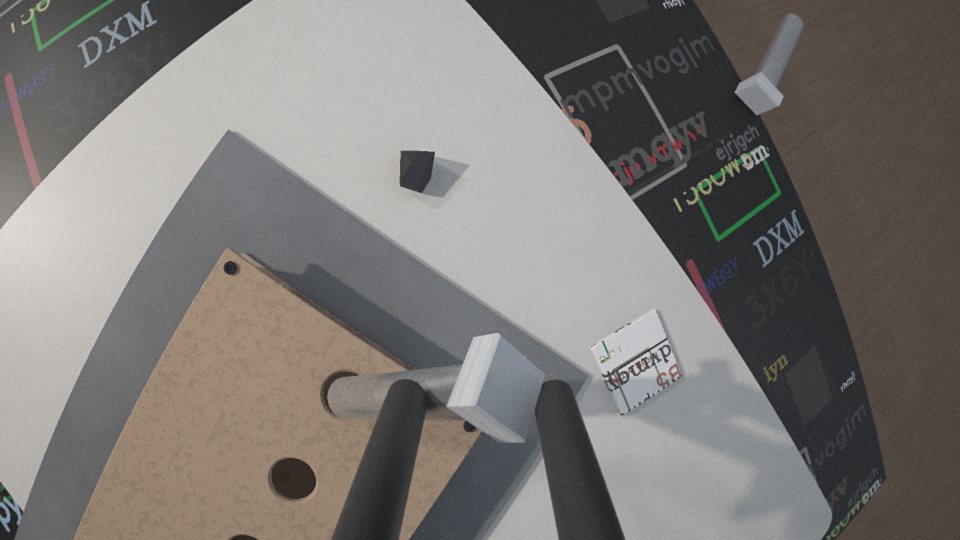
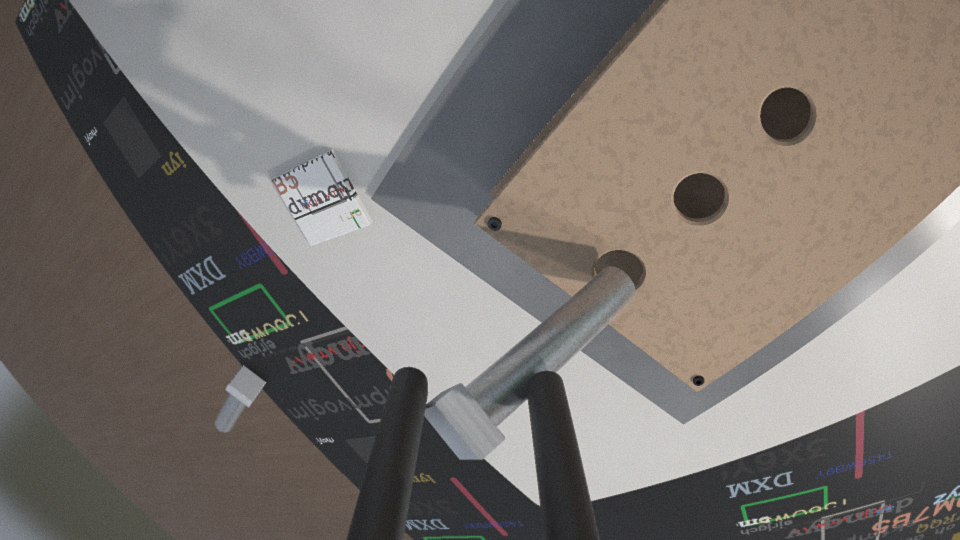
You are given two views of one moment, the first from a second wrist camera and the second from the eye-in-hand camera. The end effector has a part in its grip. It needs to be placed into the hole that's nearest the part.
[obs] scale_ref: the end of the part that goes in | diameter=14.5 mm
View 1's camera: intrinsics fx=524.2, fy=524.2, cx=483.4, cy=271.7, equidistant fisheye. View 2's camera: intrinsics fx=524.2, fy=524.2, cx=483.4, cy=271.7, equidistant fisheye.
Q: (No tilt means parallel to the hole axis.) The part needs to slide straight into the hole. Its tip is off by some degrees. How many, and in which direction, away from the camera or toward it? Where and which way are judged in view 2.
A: 7.3 degrees, toward the camera.
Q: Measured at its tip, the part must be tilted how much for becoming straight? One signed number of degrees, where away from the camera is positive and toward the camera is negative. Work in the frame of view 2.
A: +7.3°
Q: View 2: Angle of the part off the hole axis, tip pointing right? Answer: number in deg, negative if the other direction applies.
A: 33.9
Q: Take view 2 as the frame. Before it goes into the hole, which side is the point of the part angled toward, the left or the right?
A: It's angled toward the right.
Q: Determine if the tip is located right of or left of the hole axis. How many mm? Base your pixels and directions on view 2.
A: 0 mm
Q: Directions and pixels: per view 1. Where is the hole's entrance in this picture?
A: (346, 395)
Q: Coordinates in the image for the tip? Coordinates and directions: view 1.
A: (345, 397)
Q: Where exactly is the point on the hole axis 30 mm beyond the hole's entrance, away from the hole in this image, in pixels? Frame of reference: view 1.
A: (343, 414)
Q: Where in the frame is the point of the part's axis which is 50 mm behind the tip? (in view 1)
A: (439, 393)
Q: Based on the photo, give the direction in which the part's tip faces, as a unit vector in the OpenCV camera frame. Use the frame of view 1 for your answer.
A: [-0.71, 0.21, 0.68]
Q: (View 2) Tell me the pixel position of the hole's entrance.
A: (618, 272)
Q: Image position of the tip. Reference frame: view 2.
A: (618, 284)
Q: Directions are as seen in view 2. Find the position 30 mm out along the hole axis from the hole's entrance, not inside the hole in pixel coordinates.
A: (616, 327)
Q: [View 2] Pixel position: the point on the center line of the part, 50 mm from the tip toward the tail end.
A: (516, 376)
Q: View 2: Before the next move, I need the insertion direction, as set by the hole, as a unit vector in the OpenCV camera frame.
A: [0.23, -0.55, 0.80]
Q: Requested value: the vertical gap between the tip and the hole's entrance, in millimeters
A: 7 mm
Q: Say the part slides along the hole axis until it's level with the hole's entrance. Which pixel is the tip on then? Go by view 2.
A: (618, 273)
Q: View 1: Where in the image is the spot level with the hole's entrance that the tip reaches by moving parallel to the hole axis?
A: (346, 394)
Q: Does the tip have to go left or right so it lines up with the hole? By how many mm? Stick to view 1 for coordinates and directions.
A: 0 mm
